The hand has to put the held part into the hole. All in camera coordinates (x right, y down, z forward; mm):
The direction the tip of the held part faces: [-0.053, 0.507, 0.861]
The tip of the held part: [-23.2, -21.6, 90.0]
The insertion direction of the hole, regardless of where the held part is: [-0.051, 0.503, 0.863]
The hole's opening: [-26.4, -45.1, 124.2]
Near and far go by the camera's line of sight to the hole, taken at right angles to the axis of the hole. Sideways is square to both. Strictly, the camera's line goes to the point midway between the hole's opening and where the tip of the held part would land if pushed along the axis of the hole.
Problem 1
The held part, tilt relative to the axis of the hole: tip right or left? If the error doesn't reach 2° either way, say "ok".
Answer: ok
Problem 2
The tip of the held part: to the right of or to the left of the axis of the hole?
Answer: Left
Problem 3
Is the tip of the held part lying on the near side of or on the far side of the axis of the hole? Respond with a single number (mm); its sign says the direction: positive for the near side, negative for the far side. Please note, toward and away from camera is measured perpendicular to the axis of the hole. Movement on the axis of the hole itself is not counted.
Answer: 37
